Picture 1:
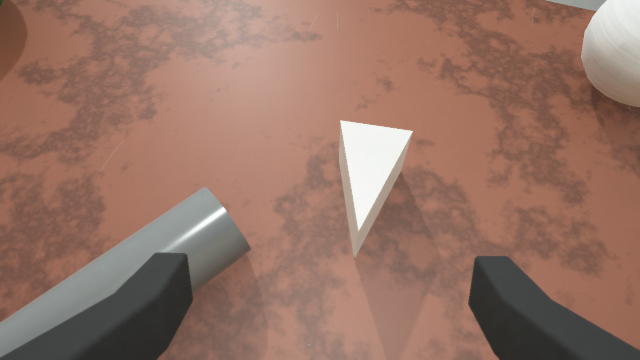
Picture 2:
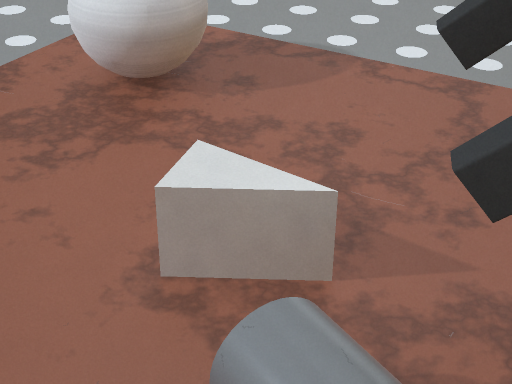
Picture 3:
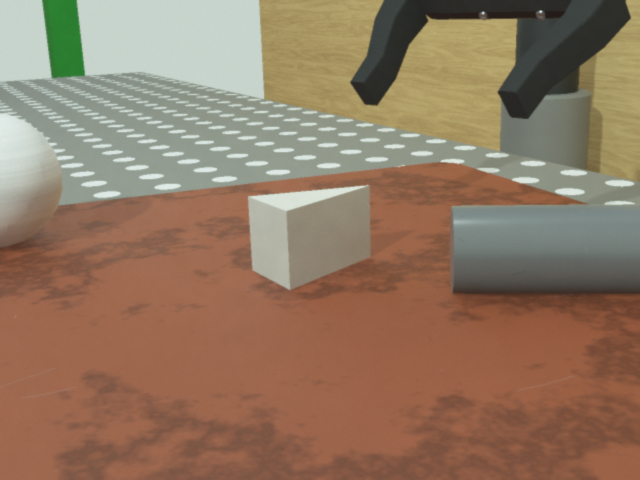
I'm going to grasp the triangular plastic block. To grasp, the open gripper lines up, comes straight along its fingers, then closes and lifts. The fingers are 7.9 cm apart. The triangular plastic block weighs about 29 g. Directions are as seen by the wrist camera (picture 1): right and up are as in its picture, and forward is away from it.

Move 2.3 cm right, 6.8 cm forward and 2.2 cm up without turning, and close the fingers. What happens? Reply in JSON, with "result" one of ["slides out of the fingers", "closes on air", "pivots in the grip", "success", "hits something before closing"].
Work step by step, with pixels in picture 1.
Open fingertips: (288, 192) and (464, 193)
Their height above the table: 2.4 cm
Way in: clear.
The fingers overlap it by 2.4 cm from their tips.
Width at the pads: 1.7 cm
Once gripped, the pads press on it about 15° from head-on.
Weight: about 29 g
Center of mass: (367, 177)
The pads can hold that.
Answer: {"result": "success"}

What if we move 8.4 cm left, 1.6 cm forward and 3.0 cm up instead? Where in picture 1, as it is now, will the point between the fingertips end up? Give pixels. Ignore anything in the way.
(68, 174)

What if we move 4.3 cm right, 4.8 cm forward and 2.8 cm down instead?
(433, 319)

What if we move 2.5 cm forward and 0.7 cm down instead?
(327, 282)

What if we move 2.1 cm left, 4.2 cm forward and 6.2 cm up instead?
(272, 92)
